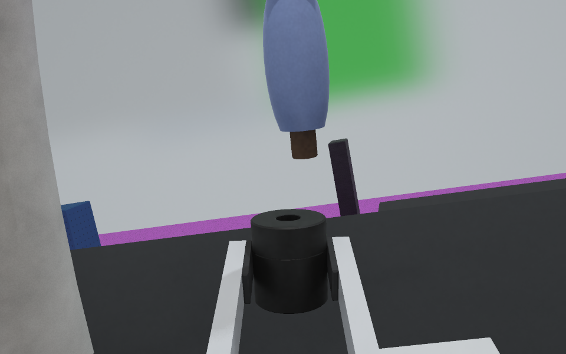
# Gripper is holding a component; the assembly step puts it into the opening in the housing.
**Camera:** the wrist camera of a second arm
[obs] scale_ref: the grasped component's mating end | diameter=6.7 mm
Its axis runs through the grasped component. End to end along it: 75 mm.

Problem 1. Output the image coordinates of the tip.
[304, 156]

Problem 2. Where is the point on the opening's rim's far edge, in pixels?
[288, 214]

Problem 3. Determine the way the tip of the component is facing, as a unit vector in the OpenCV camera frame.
[0.10, 0.97, 0.22]

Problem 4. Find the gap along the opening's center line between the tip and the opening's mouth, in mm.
18.1

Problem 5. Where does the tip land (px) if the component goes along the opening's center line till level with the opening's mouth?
[307, 224]

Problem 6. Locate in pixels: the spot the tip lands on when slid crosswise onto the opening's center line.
[285, 153]

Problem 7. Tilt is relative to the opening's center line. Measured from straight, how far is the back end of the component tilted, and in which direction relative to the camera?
3°, toward the camera

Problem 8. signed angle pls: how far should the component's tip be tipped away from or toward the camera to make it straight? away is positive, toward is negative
-3°

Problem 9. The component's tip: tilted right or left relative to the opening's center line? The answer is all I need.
right

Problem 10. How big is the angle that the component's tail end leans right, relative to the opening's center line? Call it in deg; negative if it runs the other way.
-3

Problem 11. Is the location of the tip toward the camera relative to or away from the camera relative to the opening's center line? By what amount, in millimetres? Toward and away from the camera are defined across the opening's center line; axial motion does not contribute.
7.7 mm toward

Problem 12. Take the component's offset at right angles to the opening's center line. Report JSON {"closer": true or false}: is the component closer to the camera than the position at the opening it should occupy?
{"closer": true}

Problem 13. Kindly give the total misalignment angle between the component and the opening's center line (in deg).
5
